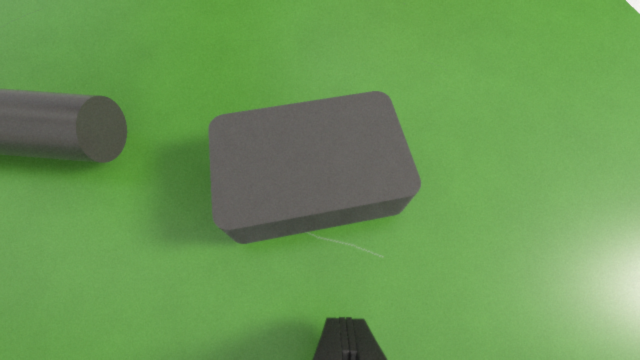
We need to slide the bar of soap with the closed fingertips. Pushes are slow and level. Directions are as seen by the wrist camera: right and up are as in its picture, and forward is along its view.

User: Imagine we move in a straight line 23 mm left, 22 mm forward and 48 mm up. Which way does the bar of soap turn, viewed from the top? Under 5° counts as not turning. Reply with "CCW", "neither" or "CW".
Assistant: CW
